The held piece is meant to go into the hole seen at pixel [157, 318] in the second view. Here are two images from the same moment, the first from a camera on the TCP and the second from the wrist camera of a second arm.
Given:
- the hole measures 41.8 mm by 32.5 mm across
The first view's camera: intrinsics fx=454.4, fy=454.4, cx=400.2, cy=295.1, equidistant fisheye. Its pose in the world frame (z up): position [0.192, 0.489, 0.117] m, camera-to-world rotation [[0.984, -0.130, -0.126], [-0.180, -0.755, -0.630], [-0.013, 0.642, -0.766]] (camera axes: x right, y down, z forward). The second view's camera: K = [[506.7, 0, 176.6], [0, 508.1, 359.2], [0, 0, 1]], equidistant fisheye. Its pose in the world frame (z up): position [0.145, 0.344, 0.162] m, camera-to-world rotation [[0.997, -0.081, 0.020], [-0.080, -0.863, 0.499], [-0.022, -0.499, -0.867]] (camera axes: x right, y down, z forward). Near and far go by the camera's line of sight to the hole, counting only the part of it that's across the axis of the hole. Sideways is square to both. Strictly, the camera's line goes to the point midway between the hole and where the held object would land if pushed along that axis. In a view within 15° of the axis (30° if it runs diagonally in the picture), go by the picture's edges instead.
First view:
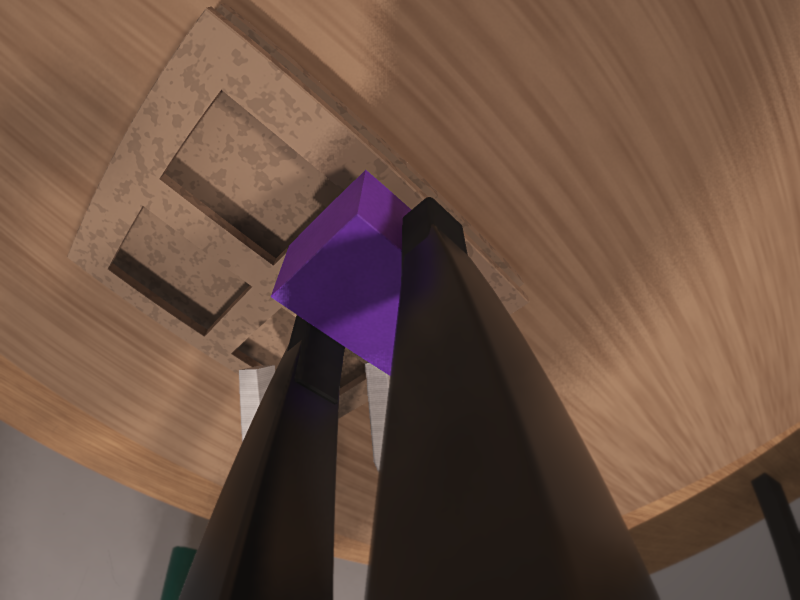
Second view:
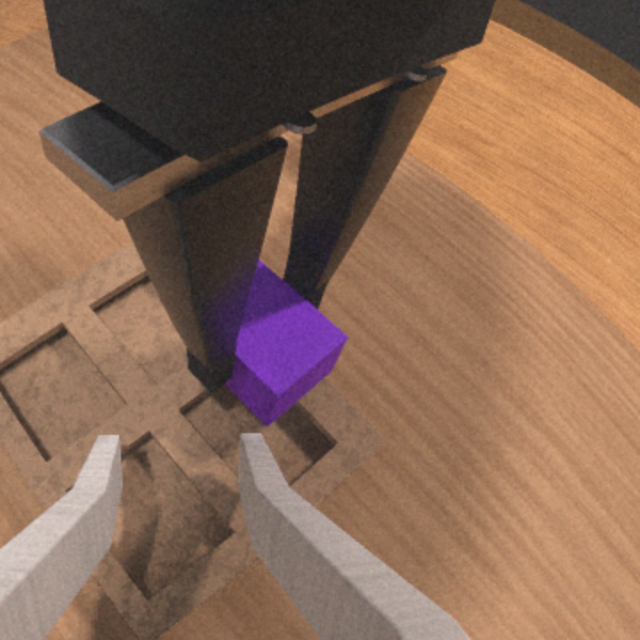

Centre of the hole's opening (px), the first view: [247, 185]
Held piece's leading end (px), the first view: [382, 255]
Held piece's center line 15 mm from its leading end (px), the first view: [379, 292]
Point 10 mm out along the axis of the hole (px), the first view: [236, 203]
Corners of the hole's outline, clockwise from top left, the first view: [221, 89], [347, 194], [273, 265], [159, 178]
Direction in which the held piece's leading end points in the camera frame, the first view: [0.01, -0.64, 0.77]
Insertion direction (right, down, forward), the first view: [0.01, -0.64, 0.77]
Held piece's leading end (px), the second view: [258, 357]
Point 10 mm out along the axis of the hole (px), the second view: [155, 301]
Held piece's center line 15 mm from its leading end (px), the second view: [264, 331]
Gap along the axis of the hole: 7.7 mm
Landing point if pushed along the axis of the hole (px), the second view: [255, 368]
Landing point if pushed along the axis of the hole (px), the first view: [383, 239]

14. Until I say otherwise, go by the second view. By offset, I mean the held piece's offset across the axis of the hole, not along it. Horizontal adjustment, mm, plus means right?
-34.8 mm

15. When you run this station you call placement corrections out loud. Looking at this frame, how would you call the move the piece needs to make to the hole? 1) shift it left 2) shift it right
1

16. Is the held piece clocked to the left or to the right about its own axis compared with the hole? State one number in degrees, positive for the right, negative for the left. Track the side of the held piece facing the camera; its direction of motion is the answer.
1

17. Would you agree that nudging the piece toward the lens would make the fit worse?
Yes

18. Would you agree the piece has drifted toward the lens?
Yes

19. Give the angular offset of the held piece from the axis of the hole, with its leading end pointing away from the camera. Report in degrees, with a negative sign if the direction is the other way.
0

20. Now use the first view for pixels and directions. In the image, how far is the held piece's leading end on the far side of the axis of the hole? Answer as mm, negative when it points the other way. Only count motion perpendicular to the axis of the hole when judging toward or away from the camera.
2.8

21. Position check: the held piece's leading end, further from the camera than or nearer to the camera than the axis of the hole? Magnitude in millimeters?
2.8 mm further

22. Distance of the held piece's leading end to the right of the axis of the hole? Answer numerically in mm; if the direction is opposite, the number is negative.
39.3

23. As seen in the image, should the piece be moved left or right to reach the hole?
Left
